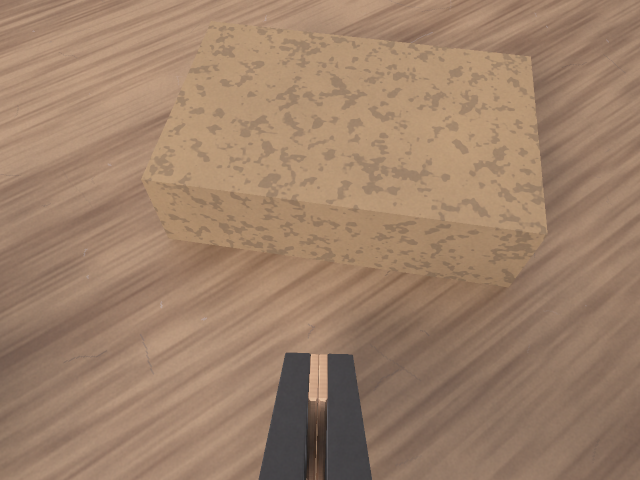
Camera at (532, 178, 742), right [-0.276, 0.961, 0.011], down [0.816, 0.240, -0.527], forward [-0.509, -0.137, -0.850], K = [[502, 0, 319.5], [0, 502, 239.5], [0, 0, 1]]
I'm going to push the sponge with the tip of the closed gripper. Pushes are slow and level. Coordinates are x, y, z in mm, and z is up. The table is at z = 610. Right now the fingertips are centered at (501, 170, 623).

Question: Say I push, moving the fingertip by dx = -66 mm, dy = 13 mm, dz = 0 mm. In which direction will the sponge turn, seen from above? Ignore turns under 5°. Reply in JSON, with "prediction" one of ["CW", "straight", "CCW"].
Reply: {"prediction": "CCW"}

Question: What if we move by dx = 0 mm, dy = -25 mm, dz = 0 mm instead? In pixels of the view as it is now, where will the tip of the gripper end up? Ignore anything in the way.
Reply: (218, 362)
